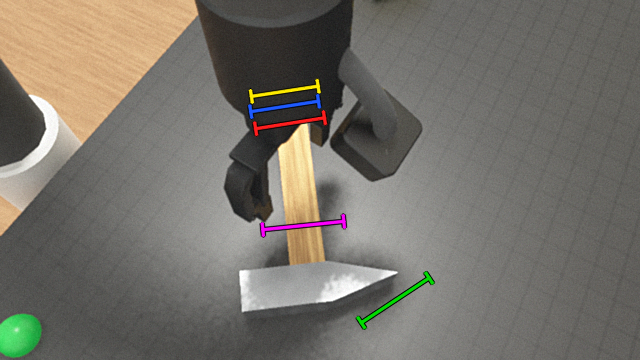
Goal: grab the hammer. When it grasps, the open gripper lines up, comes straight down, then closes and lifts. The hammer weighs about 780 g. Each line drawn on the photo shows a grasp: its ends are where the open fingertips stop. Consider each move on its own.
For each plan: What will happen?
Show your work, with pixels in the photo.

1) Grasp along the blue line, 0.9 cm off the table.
Open fingertips: (250, 111) and (318, 101)
Way in: clear.
The fingers overlap it by 1.5 cm from their tips.
Width at the pads: 2.8 cm
Once gripped, the pads press on it head-on.
Weight: about 780 g
Center of mass: (304, 277), 17.1 cm horizontally from the middle of where it's gripped
That's more twist than the pads can resist.
Answer: It swings in the fingers, since they grip too far from its center of mass.

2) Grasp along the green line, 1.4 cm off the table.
Open fingertips: (361, 322) and (429, 278)
Way in: clear.
Between the pads: nothing. They close 0.9 cm to the side of it.
Answer: The fingers miss it, and close on air.
